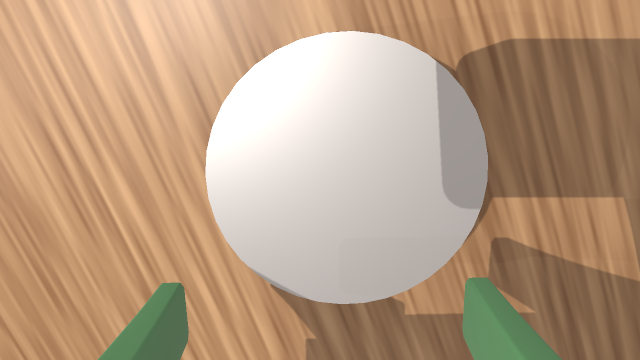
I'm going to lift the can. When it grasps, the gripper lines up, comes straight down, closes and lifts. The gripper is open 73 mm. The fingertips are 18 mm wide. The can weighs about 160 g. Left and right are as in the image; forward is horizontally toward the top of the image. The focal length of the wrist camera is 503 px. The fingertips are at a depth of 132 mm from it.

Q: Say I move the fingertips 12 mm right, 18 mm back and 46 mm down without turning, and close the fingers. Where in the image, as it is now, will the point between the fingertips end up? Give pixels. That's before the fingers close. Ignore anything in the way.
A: [356, 285]

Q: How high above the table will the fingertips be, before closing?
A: 17 mm

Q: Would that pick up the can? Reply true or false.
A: false

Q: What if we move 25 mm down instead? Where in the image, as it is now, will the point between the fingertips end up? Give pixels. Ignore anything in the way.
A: [324, 265]

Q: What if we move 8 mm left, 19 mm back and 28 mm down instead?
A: [299, 314]
